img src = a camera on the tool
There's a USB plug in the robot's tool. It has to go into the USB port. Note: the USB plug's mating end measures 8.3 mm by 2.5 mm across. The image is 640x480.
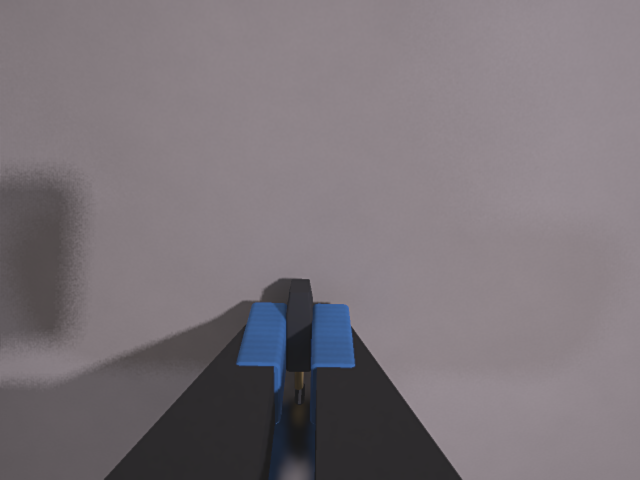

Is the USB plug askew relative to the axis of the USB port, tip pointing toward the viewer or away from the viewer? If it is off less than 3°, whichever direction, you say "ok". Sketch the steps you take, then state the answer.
If it were straight, the USB plug would be seen about 46° from end-on
It's seen about 51° from end-on
Its tail end leans 51 - 46 = 5° away from the viewer, so its tip points toward the viewer
=> Toward
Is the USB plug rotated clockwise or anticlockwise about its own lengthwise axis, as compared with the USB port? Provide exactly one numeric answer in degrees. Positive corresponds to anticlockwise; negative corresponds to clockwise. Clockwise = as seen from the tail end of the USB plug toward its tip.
0
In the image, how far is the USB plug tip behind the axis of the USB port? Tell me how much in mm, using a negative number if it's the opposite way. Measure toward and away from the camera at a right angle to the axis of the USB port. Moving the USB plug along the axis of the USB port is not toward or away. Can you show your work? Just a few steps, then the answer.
Tip at (299, 380), USB port at (299, 393)
Gap along the axis ≈ 3.1 mm
Pushed straight in, it lands at (299, 388)
Its miss has a component of 4.5 px away from the viewer
Scale that way ≈ 2.59 px/mm
Offset = 4.5 / 2.59 = 1.7 mm
=> 1.7
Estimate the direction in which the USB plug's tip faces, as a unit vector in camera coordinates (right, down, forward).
[-0.03, 0.93, 0.37]
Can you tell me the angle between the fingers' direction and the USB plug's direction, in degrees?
90°
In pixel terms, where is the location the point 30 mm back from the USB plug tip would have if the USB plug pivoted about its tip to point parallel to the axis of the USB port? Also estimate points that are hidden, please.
(300, 293)
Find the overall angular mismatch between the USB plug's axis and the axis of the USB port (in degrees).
5°
